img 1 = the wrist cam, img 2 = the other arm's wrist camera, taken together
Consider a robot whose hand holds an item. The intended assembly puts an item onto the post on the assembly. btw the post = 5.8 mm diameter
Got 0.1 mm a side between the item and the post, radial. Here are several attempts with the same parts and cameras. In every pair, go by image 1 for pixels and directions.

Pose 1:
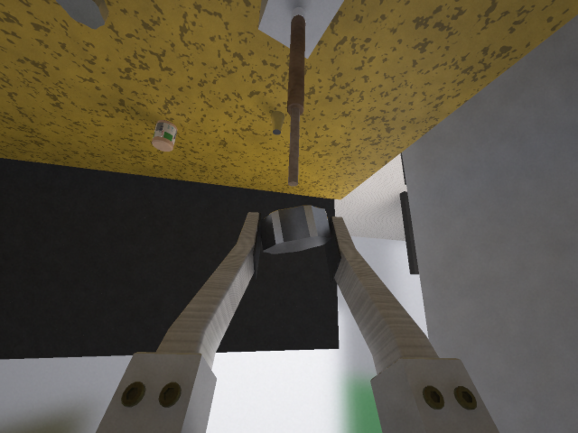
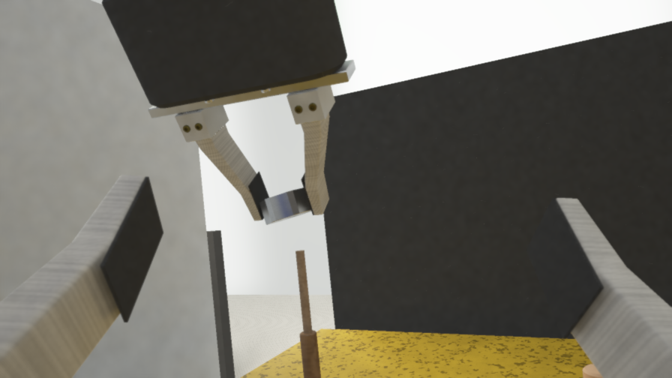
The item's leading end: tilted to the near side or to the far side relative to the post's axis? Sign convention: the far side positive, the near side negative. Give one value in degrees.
1.1

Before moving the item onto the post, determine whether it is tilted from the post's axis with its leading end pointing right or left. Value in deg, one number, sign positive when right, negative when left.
-12.0
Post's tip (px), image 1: (293, 184)
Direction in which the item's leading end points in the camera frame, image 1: [-0.17, -0.93, 0.31]

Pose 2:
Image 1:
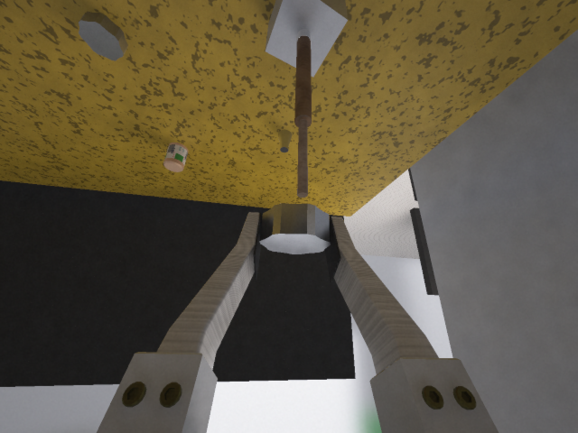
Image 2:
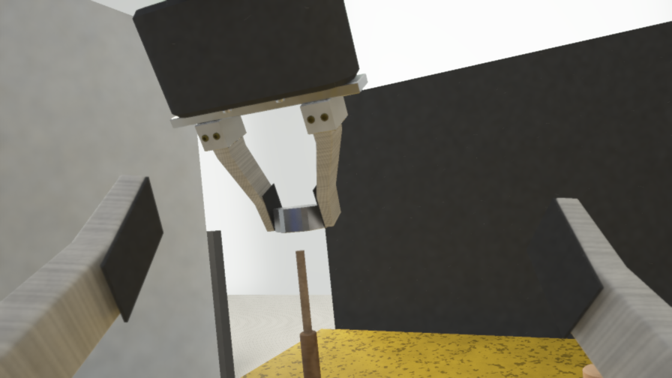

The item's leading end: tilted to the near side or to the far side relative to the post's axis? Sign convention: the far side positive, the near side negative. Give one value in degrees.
2.5

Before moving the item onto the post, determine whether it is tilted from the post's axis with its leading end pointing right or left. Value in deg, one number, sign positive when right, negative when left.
0.4
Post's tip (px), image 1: (302, 195)
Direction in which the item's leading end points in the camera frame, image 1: [0.04, -0.91, 0.42]
